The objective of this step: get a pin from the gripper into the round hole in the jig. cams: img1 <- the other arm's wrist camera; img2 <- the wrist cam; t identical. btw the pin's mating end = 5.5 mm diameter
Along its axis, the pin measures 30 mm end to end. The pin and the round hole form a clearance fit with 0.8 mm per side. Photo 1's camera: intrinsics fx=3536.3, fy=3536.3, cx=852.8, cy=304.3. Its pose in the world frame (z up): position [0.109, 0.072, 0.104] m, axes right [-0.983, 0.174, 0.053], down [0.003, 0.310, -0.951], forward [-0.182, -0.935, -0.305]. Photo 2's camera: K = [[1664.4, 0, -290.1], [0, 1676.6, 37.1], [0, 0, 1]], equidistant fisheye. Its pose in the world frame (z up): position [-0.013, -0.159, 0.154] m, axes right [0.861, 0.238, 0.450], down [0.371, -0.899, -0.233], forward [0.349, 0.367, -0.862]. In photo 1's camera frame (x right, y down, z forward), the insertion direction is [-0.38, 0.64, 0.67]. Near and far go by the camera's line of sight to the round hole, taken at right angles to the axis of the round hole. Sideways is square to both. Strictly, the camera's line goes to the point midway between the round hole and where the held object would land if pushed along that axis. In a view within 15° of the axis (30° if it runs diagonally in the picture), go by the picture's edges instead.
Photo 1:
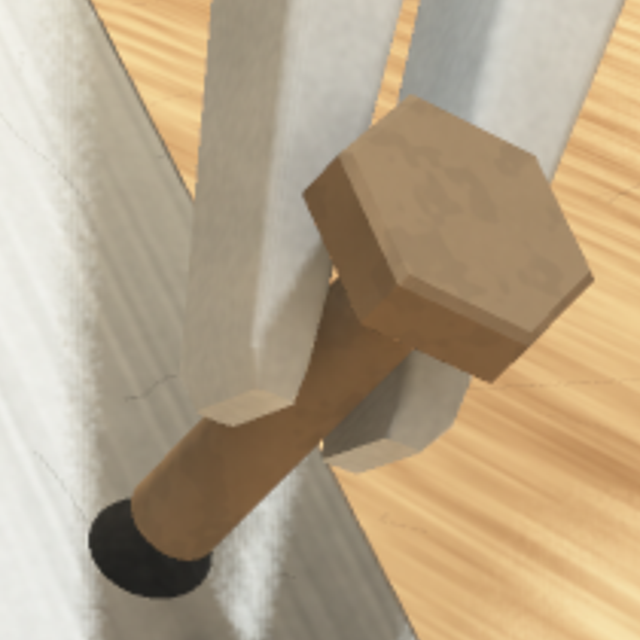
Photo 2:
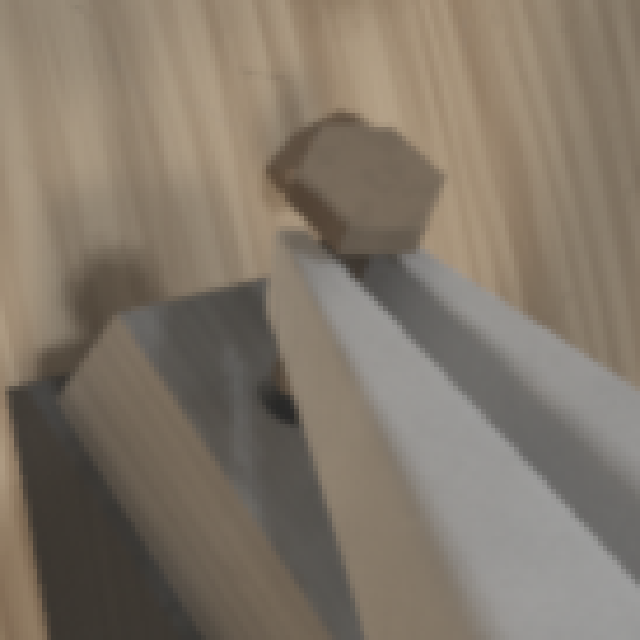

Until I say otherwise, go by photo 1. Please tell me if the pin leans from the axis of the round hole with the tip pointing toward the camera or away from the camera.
toward
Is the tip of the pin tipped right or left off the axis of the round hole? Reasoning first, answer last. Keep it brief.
Tip at (174, 518)
20 mm back along its center line: (368, 320)
If it were straight, that would be at (269, 288)
The difference has a component of 104.4 px right
At about 19.29 px/mm, that's 104.4 / 19.29 = 5.4 mm
Its rear end leans asin(5.4 / 20) = 16° that way, so its tip points left
=> left
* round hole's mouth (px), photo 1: (150, 547)
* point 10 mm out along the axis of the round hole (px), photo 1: (195, 439)
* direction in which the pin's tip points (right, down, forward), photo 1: [-0.62, 0.55, 0.56]
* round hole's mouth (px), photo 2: (285, 398)
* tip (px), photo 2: (296, 377)
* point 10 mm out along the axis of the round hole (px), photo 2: (333, 339)
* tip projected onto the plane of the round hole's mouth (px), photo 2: (280, 395)
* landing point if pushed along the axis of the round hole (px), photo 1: (159, 552)
